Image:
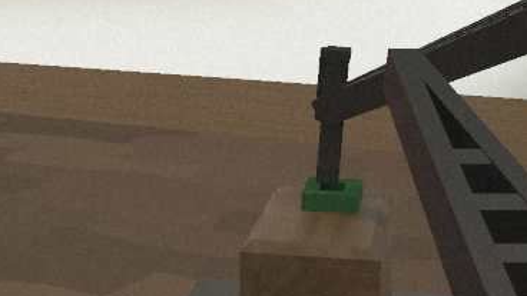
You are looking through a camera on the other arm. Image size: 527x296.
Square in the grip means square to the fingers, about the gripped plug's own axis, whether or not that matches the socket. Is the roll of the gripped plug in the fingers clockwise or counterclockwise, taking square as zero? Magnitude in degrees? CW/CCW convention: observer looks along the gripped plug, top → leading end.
10.4° counterclockwise

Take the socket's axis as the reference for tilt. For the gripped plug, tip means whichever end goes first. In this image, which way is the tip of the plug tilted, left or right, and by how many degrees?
Left, 4.9 degrees
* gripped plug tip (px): (327, 180)
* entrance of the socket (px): (332, 186)
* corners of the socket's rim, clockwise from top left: (322, 181), (346, 182), (343, 191), (318, 190)
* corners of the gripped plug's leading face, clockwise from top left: (317, 175), (338, 178), (337, 185), (315, 182)
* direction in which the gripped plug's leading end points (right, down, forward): [-0.07, 0.99, 0.10]
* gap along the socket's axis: 0 mm
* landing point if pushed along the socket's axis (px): (327, 182)
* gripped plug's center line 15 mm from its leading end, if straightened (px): (327, 109)
